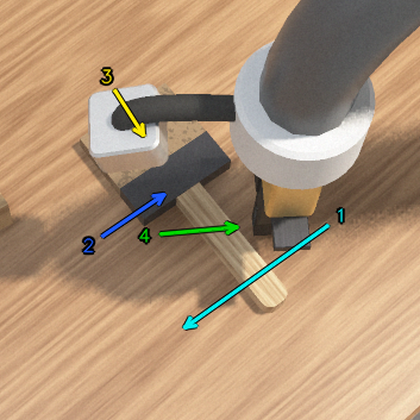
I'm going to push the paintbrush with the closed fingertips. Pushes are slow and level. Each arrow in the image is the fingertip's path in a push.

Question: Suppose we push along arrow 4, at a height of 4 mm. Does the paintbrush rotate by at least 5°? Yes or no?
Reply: Yes
